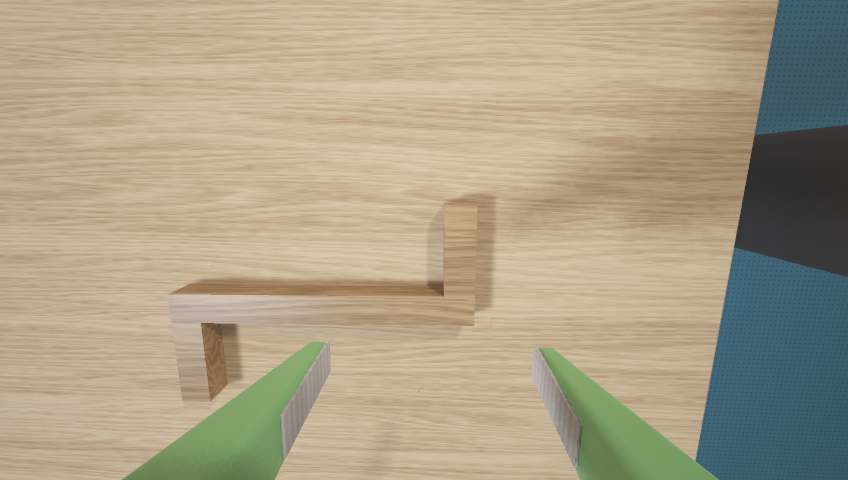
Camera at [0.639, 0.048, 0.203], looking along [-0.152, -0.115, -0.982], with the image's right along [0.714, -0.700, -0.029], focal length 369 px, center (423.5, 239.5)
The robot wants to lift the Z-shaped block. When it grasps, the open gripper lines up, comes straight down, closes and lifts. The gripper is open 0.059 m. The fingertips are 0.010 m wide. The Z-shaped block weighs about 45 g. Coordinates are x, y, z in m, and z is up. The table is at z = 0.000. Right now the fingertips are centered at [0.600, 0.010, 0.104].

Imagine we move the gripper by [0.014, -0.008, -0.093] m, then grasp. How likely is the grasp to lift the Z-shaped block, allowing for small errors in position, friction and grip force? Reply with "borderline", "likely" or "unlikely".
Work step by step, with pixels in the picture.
Open fingertips: [406, 263] and [516, 265]
Their height above the table: 0.011 m
Way in: clear.
The fingers overlap it by 0.007 m from their tips.
Width at the pads: 0.015 m
Once gripped, the pads press on it head-on.
Weight: about 45 g
Center of mass: [325, 304], 0.078 m horizontally from the middle of where it's gripped
The pads can hold that.
Answer: likely

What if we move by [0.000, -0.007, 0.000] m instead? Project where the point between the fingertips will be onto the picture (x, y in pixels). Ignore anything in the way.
[447, 374]

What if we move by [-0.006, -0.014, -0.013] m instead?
[447, 376]

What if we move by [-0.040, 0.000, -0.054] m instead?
[369, 354]

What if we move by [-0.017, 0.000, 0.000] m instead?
[389, 394]
